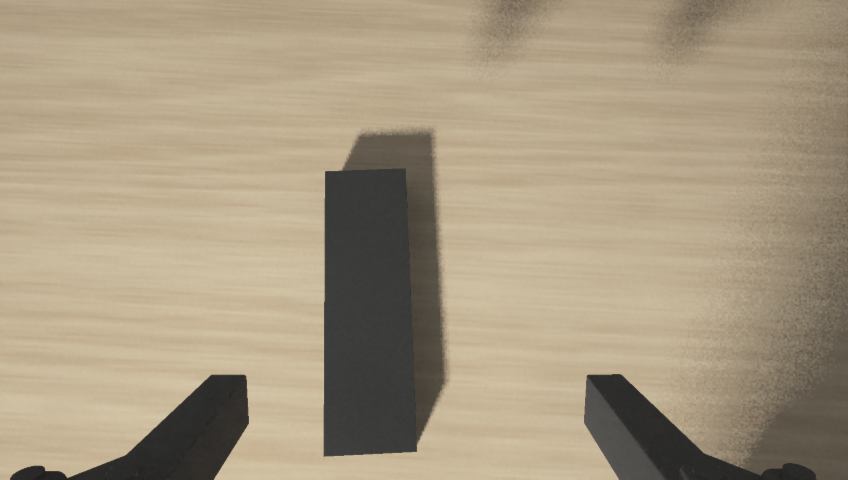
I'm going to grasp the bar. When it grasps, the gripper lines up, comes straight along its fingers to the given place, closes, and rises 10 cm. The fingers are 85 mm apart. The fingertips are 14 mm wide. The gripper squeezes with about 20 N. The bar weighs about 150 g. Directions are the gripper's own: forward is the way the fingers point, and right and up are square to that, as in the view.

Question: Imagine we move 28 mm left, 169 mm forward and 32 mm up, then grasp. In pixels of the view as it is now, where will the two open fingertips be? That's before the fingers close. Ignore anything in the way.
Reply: [290, 205] and [442, 206]

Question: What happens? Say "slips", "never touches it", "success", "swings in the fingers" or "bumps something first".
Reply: success

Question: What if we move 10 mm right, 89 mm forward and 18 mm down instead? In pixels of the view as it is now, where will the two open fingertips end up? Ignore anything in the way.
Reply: [340, 342] and [539, 342]
